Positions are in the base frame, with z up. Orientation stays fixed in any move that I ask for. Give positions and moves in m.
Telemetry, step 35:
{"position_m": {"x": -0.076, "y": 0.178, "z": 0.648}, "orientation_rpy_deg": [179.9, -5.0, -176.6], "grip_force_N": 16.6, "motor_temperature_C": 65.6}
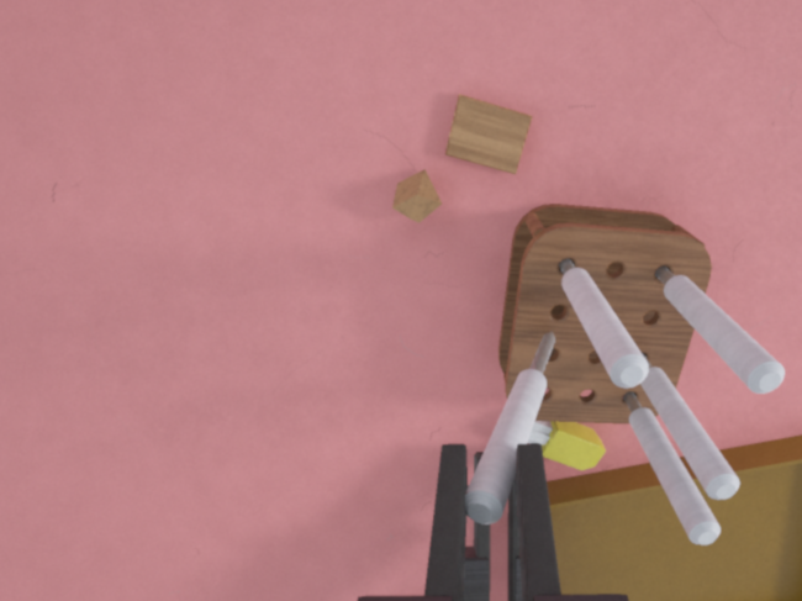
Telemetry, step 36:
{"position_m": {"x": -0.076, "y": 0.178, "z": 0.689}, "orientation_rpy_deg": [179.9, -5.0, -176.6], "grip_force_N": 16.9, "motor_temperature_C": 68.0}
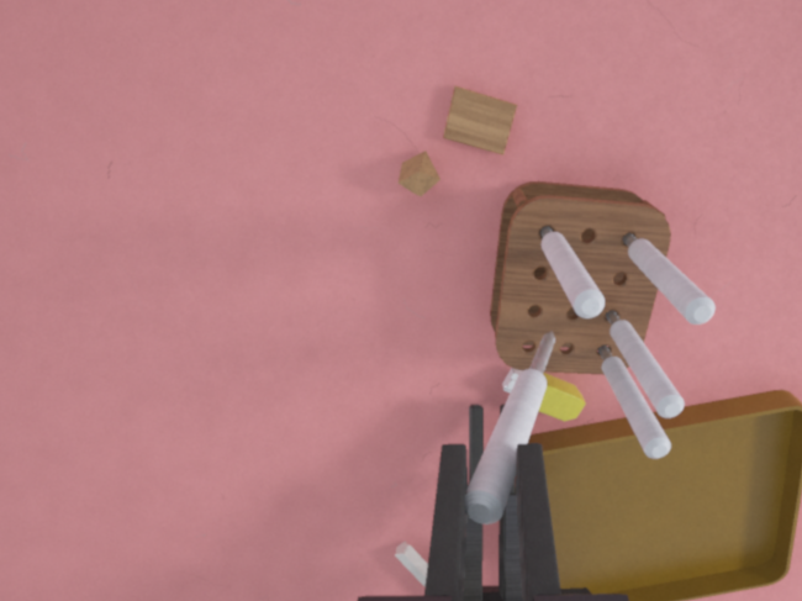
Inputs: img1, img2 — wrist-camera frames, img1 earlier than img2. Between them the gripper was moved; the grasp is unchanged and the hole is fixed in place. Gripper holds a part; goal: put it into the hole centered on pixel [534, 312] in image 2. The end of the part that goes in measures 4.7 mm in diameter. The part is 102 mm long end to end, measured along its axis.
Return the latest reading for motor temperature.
68.0 C

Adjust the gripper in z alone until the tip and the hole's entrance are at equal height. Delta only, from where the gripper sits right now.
{"x": 0.000, "y": 0.000, "z": -0.041}
